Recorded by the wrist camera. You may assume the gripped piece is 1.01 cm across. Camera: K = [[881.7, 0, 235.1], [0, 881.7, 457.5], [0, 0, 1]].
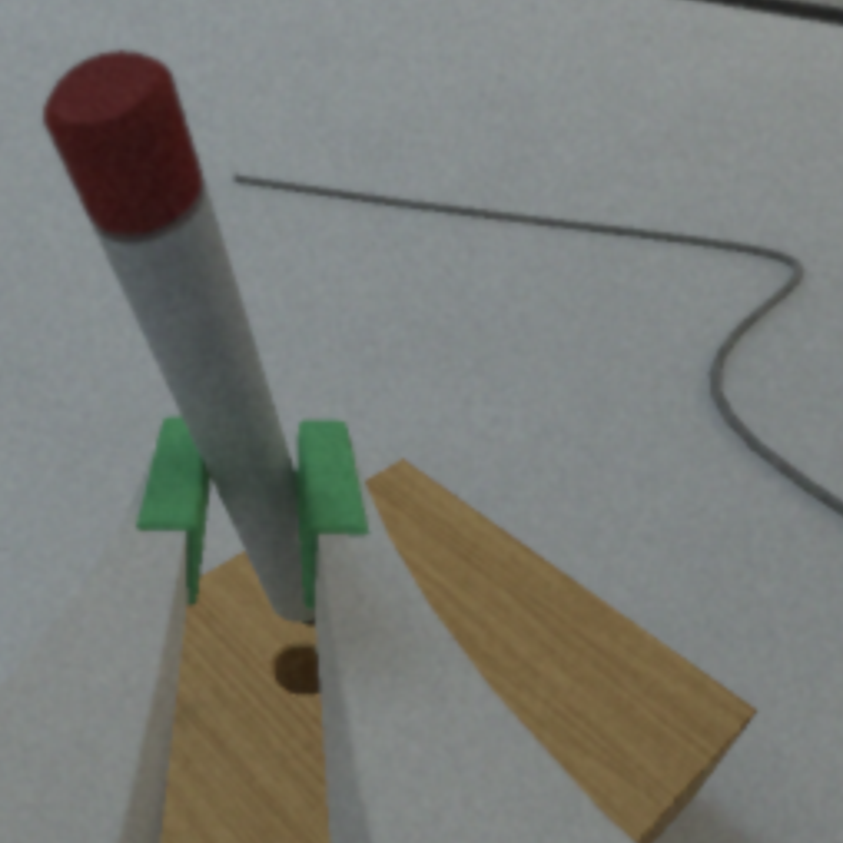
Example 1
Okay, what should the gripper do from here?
Tilt the gripped piece's tail end 11 degrees right and 19 degrees farther from the camera, pivoting on its leading end. Shift the gripped piece 0.5 mm left and 1.6 mm closer to the camera. Then push it straight in.
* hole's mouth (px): (303, 668)
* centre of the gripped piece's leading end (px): (312, 624)
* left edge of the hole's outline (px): (273, 663)
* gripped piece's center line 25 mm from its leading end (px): (288, 563)
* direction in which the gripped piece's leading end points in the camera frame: [0.21, 0.52, 0.83]
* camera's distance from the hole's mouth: 16.3 cm

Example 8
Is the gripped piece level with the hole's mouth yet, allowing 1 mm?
no
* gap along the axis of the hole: 10.7 mm
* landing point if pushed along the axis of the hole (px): (307, 661)
